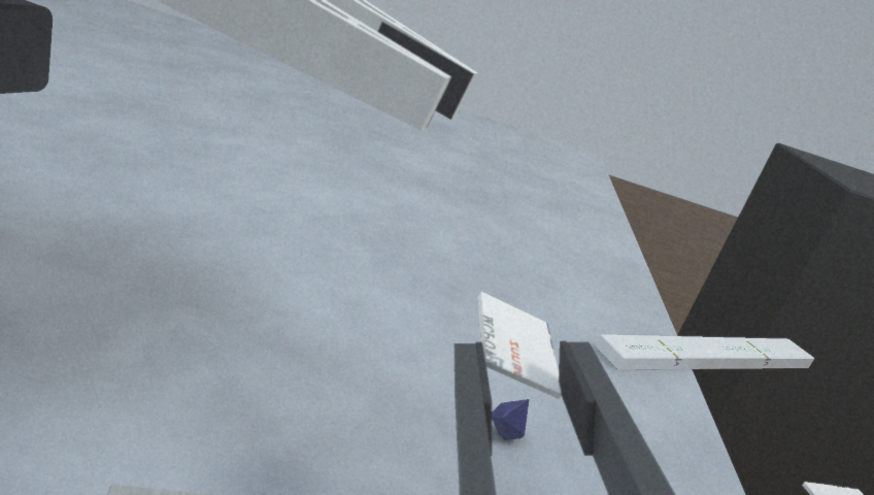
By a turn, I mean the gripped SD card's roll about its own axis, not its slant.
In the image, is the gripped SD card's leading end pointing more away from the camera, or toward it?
away

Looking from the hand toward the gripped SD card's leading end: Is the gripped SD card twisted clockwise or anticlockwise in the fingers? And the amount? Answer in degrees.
clockwise, 29.9°

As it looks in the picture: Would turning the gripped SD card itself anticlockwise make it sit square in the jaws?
yes
